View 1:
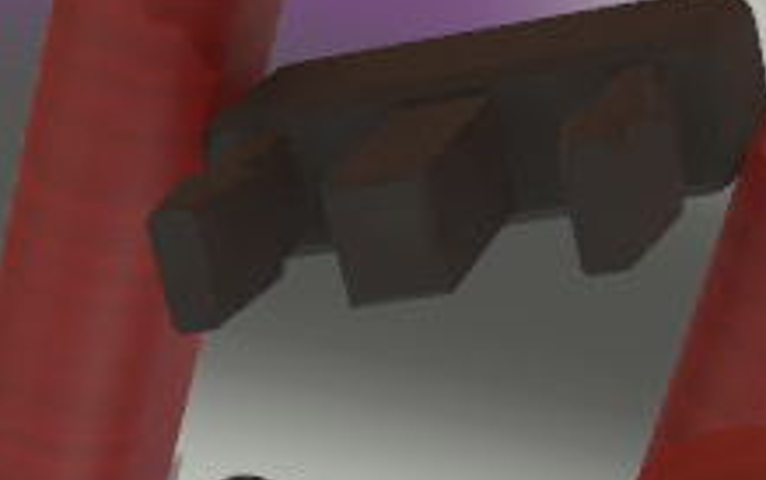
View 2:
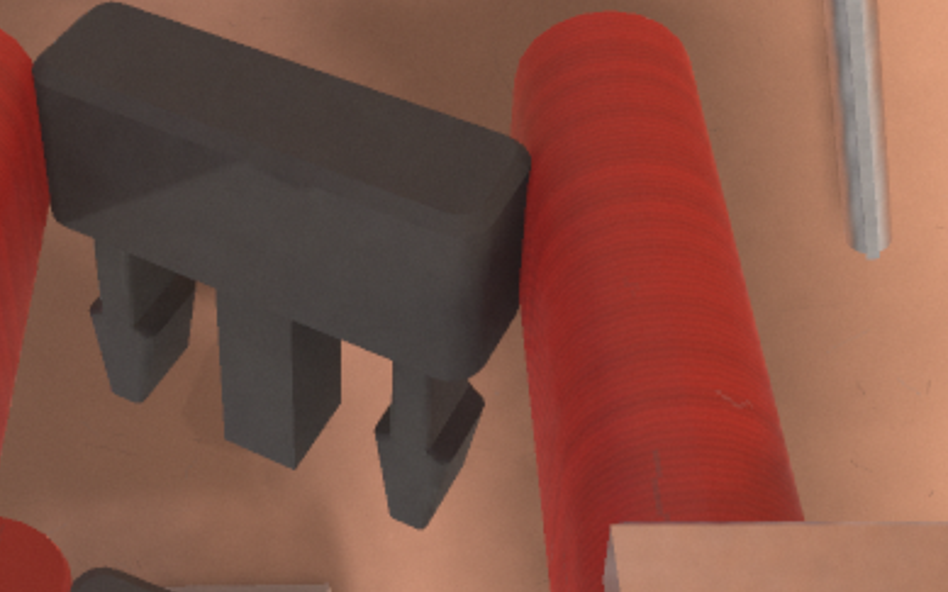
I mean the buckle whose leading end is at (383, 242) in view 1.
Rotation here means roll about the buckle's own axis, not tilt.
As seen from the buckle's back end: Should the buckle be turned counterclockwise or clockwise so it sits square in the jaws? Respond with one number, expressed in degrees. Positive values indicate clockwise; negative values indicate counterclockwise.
-28
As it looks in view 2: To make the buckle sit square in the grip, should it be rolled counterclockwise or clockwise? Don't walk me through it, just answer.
counterclockwise
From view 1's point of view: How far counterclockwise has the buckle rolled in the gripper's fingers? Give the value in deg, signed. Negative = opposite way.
28
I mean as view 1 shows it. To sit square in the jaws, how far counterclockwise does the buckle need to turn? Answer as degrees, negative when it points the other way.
-28
